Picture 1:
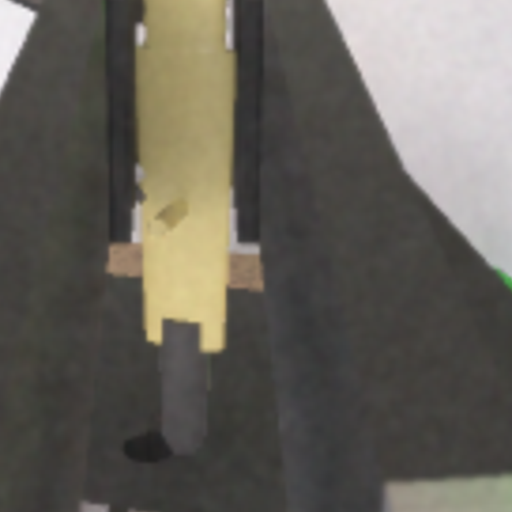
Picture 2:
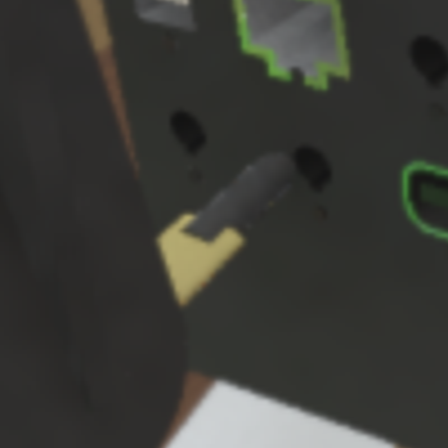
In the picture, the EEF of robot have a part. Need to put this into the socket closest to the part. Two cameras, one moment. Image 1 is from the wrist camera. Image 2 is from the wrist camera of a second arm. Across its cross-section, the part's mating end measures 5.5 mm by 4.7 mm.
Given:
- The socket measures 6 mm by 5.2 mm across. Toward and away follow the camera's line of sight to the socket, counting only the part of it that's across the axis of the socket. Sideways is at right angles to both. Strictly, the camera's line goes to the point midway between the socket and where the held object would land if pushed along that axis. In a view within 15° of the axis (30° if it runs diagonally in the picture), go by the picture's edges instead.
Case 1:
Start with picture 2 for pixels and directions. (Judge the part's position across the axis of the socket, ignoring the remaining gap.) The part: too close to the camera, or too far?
Too far

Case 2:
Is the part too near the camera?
No

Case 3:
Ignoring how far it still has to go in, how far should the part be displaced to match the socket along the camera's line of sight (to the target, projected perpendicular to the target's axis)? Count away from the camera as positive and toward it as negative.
-3 mm

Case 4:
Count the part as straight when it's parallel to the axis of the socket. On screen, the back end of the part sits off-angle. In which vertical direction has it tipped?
Down

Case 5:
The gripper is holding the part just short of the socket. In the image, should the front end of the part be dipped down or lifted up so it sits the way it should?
down

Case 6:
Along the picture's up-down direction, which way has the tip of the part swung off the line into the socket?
Upward

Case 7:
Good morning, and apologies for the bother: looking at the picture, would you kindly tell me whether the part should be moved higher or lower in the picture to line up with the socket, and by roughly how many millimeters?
Lower, by 2 mm

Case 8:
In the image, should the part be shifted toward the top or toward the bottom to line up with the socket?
Toward the bottom

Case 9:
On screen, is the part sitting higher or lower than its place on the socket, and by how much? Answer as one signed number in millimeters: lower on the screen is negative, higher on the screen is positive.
+2 mm
